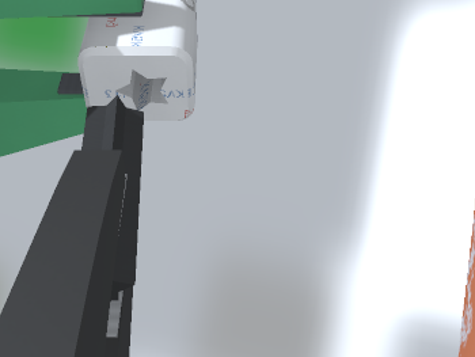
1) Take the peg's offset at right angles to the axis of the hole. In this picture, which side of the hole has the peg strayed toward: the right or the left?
It has strayed toward the left.

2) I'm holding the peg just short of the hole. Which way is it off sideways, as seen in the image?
Left.

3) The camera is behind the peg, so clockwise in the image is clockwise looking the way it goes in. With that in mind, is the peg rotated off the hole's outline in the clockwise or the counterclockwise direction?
It's rotated off in the clockwise direction.

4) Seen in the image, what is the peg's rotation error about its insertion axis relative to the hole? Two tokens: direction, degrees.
clockwise 29

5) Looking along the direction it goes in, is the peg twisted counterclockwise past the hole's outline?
No.

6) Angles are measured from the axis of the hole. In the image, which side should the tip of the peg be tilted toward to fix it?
Right

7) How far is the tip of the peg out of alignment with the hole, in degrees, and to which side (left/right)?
3 degrees, left

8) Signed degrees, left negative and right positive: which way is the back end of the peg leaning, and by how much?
+3°
